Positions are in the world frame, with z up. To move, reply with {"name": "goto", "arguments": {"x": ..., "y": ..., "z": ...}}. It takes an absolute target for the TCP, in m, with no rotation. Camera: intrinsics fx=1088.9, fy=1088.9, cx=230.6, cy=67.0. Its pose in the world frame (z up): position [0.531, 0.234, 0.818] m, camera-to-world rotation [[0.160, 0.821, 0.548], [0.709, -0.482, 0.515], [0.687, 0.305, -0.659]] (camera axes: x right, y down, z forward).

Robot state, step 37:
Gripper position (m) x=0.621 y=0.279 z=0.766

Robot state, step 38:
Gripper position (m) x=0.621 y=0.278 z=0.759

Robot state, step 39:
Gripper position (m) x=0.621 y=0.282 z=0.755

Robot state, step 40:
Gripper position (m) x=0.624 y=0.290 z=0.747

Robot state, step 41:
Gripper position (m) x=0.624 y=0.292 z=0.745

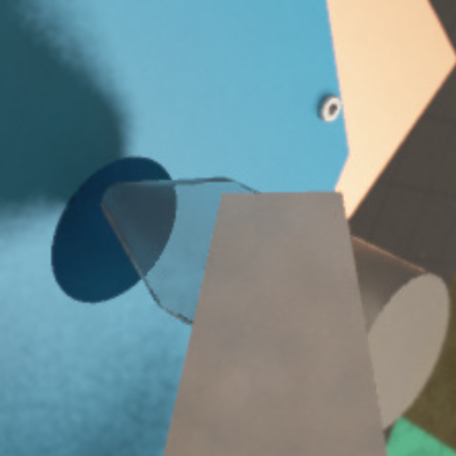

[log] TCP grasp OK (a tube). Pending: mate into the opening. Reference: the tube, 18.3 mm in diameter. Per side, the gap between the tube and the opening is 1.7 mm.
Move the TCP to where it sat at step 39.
{"name": "goto", "arguments": {"x": 0.621, "y": 0.282, "z": 0.755}}
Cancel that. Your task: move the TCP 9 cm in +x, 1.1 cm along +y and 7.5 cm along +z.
{"name": "goto", "arguments": {"x": 0.714, "y": 0.303, "z": 0.820}}
